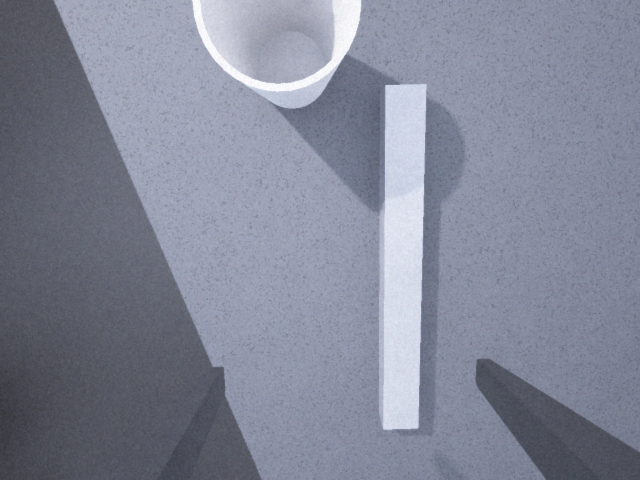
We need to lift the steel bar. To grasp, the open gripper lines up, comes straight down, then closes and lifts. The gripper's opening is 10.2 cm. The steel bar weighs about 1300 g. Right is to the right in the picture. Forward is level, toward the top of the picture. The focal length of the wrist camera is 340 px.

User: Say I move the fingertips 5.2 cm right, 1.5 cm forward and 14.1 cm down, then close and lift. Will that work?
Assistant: Yes
